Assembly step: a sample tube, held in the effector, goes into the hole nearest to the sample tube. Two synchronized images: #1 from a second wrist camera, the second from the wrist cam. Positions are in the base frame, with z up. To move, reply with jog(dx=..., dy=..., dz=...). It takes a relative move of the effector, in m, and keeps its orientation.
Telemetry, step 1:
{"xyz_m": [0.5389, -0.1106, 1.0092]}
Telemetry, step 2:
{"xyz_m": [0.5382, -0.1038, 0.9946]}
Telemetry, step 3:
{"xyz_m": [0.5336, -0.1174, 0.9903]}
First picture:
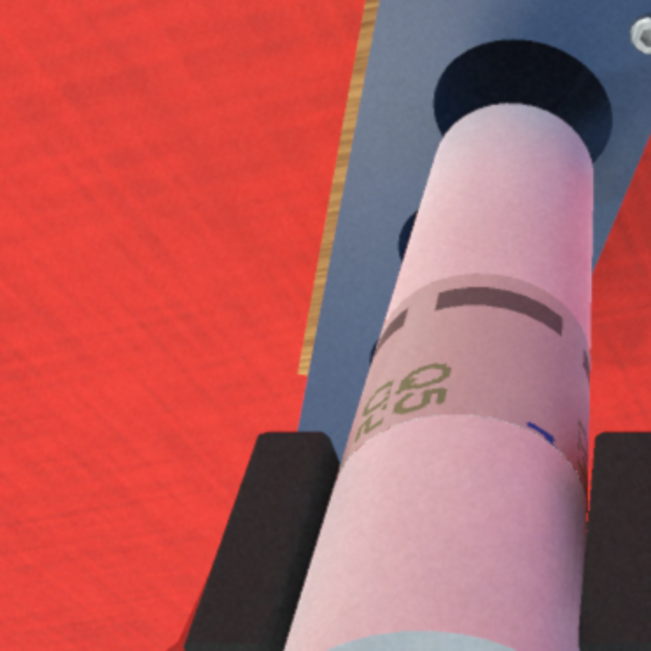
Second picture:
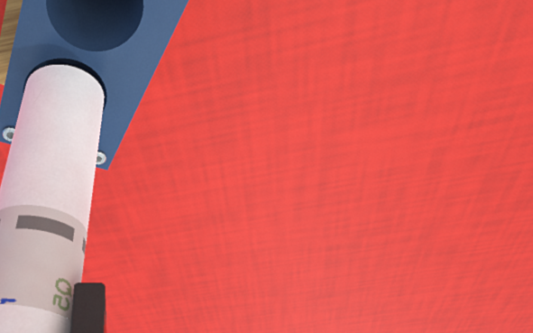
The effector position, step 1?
[0.5389, -0.1106, 1.0092]
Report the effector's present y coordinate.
-0.1174 m
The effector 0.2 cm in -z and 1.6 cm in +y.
jog(dx=0.0000, dy=0.0160, dz=-0.0020)
